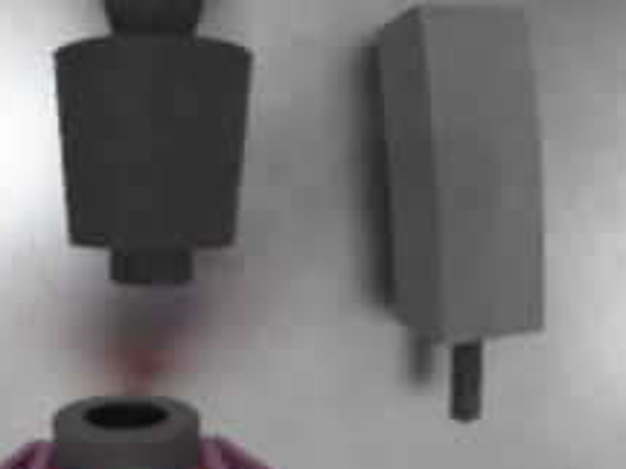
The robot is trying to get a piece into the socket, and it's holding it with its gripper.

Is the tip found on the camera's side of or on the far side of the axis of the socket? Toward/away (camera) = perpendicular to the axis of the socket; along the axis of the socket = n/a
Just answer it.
far side
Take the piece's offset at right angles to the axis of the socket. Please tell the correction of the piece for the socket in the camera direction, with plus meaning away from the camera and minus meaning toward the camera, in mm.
-2.4 mm
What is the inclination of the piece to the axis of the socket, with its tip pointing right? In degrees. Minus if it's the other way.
-1
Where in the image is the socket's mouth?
(125, 415)
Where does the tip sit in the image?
(151, 281)
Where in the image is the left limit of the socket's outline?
(82, 415)
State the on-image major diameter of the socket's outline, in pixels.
86 px
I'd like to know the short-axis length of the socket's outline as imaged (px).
28 px
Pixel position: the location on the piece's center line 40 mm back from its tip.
(153, 23)
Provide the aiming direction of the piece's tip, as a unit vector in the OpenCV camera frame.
[-0.01, 0.99, 0.10]
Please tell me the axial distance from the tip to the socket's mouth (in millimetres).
20.8 mm
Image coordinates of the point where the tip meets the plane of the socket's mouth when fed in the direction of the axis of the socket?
(153, 409)
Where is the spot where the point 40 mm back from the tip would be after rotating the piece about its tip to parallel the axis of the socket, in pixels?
(148, 23)
